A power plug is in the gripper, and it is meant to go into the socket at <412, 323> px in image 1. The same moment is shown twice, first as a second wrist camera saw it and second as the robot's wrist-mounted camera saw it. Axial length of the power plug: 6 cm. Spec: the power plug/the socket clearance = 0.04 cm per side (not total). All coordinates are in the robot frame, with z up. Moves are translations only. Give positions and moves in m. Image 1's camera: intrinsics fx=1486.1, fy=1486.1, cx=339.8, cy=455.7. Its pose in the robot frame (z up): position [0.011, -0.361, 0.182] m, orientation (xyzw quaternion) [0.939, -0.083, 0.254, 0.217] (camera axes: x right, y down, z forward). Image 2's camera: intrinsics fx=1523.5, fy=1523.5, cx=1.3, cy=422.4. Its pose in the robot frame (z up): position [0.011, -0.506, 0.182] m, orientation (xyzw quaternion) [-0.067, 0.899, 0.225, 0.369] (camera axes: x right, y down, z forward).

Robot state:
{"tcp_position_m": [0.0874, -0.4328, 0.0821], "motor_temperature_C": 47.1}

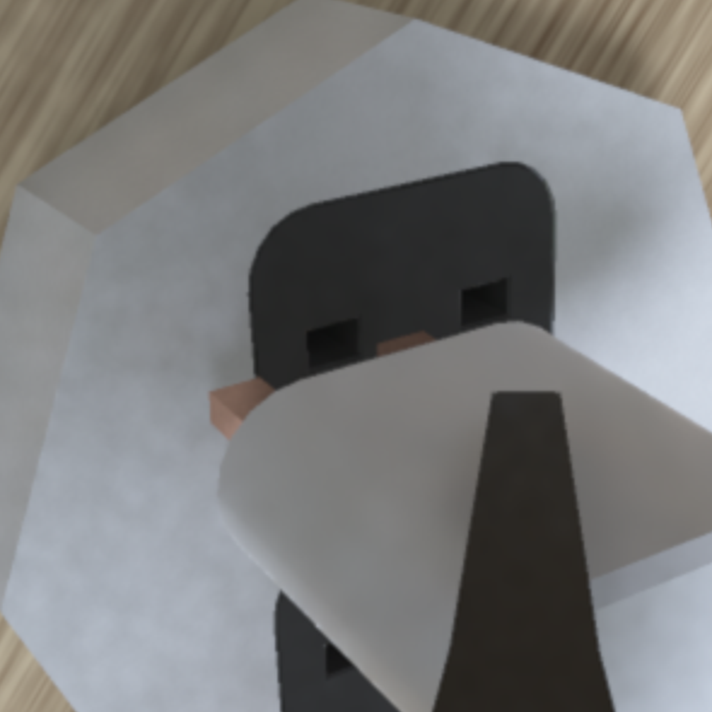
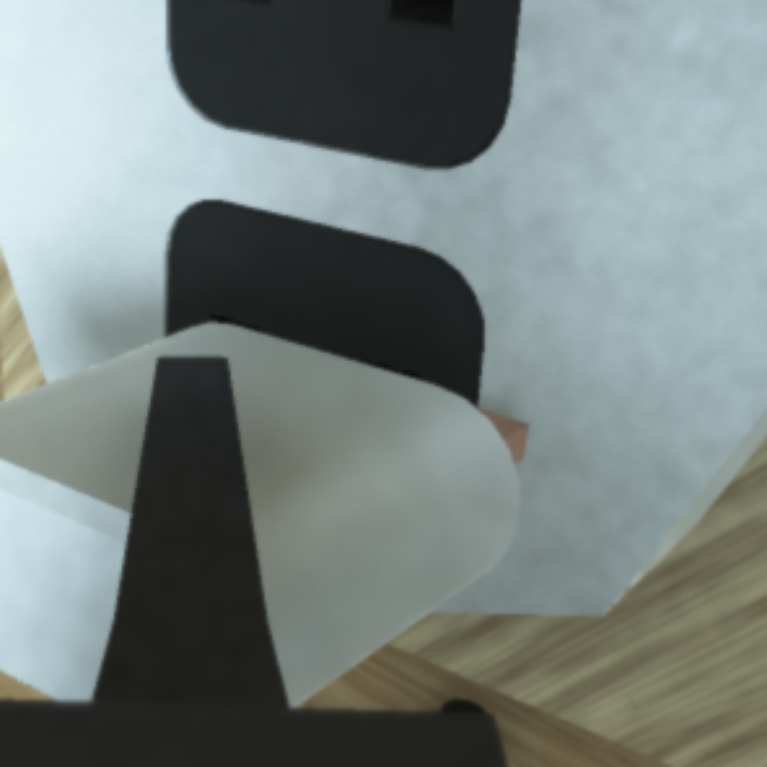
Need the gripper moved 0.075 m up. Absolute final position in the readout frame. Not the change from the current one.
[0.0874, -0.4328, 0.1571]
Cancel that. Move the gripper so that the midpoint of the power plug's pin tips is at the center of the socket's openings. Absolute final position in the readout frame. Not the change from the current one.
[0.1032, -0.4317, 0.0779]
